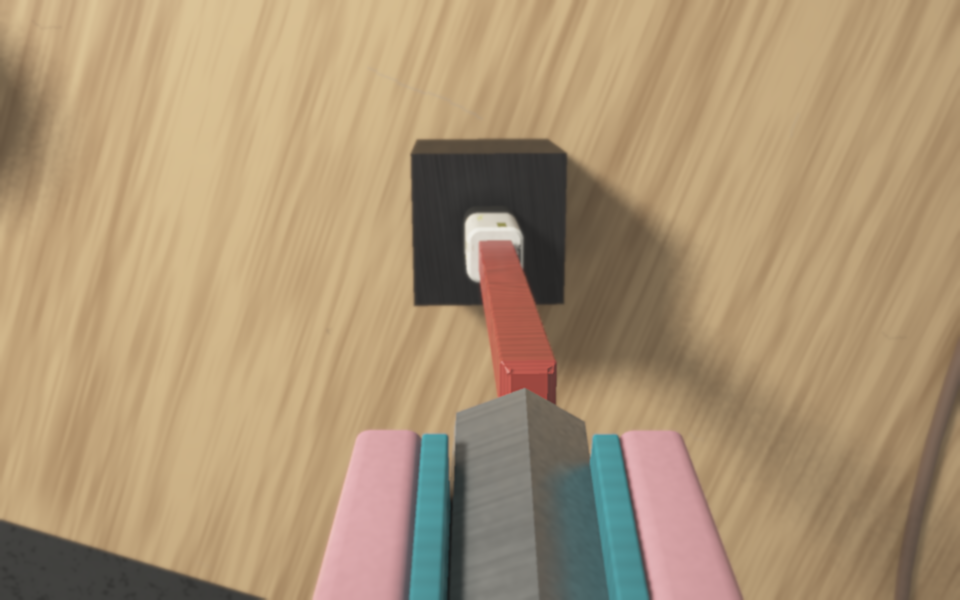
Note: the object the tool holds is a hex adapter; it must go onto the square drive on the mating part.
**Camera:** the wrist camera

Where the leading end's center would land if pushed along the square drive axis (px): (508, 397)
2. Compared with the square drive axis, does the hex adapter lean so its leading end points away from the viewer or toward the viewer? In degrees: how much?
Toward, 19 deg
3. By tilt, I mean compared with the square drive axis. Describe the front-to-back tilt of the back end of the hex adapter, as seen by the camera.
Leaning away from the camera
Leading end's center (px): (516, 442)
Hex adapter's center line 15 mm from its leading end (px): (522, 566)
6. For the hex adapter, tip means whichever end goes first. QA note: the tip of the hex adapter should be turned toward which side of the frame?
Left
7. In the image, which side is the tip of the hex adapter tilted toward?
Right
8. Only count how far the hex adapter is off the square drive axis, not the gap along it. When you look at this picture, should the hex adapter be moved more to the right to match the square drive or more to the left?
right
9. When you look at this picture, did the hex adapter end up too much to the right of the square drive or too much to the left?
left
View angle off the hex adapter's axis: 43 deg
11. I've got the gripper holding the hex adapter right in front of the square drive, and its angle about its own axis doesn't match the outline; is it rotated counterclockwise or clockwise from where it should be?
It's rotated 25° counterclockwise from where it should be.
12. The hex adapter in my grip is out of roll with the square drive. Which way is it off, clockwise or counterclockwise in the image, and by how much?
Counterclockwise, by 25°.
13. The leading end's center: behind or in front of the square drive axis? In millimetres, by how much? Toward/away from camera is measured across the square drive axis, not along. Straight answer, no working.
0 mm
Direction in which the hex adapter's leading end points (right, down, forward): [0.00, -0.55, 0.83]
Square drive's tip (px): (529, 391)
